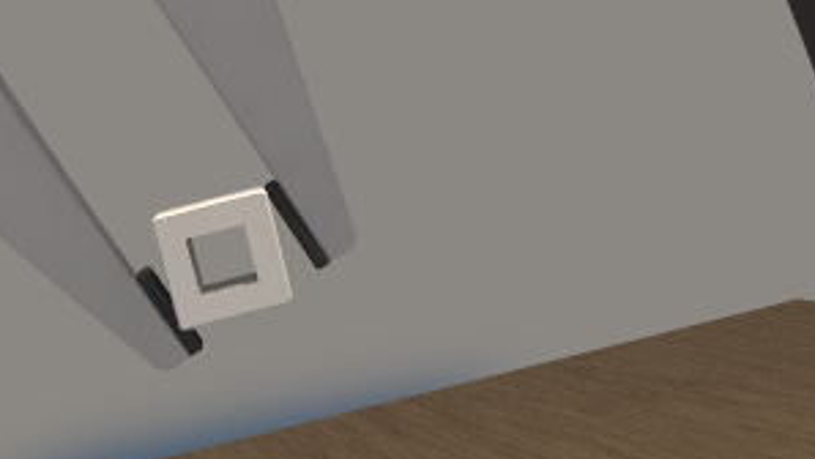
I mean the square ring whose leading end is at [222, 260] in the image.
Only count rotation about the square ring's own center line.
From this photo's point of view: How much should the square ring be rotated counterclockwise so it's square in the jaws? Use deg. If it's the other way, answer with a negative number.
+19.8
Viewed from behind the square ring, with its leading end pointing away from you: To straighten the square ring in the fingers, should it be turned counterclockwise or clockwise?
clockwise
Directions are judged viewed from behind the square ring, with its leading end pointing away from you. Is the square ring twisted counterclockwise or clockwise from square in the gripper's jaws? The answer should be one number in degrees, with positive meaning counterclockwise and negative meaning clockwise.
+19.8
